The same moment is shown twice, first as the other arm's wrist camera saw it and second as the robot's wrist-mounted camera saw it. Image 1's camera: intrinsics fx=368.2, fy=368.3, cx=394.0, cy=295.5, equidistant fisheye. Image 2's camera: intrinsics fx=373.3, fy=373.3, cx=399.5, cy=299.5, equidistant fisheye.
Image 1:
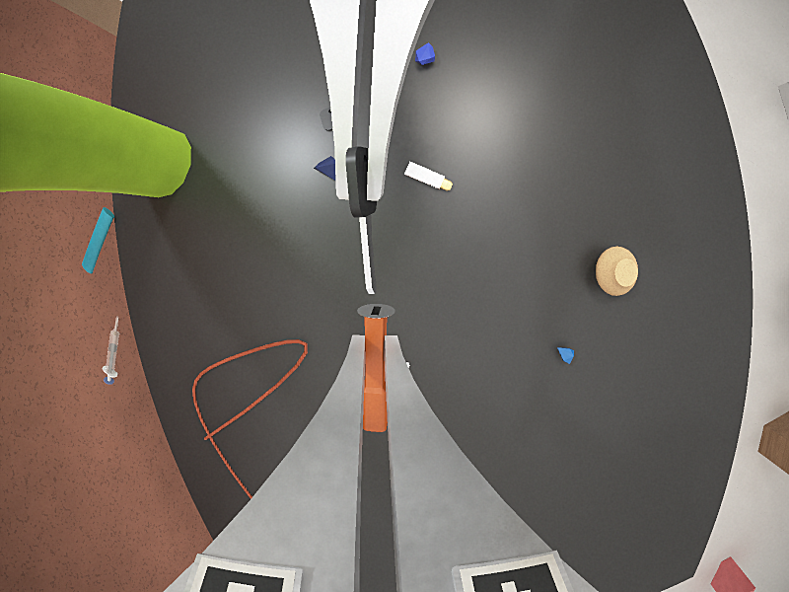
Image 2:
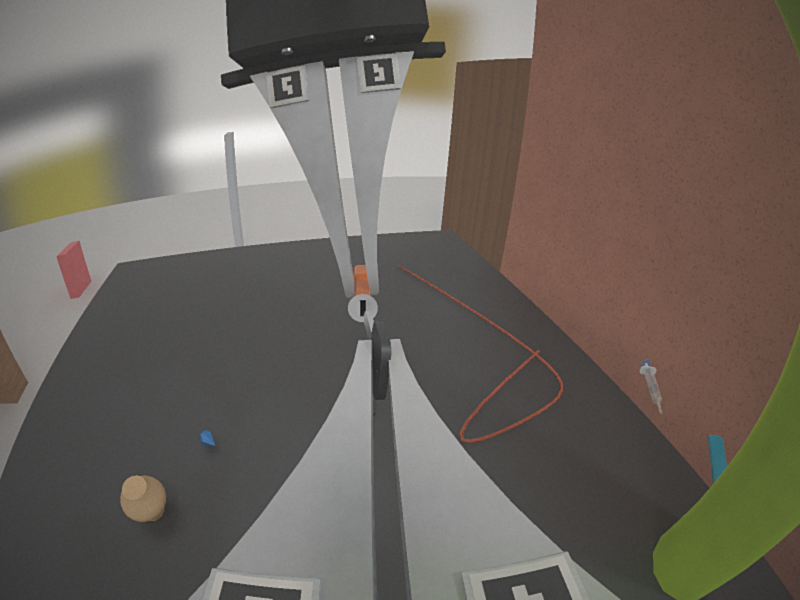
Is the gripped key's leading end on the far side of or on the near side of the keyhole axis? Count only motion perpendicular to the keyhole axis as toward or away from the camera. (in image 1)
far side

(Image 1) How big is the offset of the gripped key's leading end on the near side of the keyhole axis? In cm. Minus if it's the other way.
-0.19

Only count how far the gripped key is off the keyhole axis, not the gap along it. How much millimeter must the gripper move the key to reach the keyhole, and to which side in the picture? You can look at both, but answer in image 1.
1.3 mm to the right

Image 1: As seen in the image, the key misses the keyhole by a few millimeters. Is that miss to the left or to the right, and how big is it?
To the left, 1.3 mm

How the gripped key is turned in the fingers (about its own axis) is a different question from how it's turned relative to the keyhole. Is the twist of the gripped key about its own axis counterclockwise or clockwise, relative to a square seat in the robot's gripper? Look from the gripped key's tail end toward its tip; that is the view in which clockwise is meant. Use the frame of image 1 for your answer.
clockwise

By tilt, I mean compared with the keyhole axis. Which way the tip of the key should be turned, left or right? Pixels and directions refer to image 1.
It should be turned to the left.

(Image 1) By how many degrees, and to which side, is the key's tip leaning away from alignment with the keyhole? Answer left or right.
5 degrees, right
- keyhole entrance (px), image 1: (376, 310)
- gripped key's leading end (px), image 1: (372, 293)
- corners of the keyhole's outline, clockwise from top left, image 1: (374, 306), (381, 306), (378, 315), (370, 314)
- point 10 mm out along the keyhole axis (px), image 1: (376, 283)
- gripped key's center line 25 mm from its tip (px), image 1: (366, 222)
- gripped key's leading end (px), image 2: (366, 316)
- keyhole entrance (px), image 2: (362, 308)
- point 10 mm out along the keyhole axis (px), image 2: (362, 316)
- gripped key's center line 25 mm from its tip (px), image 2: (373, 342)
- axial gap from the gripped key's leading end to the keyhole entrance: 0.59 cm
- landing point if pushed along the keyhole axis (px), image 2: (366, 311)
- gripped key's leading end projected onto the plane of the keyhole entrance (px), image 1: (372, 308)
